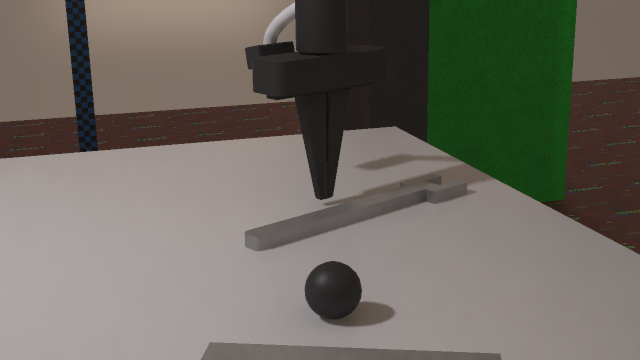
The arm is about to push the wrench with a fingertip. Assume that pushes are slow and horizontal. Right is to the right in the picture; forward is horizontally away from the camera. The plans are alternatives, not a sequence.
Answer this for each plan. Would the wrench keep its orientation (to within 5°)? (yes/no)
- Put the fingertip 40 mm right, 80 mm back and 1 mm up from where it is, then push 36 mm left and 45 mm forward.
no
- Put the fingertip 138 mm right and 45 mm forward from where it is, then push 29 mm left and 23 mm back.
yes
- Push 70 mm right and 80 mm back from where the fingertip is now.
no
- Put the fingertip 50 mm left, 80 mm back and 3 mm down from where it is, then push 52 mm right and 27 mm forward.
yes
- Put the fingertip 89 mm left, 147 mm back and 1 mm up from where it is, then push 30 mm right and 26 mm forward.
yes
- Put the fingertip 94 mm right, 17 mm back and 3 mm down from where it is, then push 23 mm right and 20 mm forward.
yes
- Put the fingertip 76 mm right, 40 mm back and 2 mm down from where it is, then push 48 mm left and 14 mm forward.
yes
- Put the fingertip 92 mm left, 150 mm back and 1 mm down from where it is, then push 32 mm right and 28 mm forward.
yes
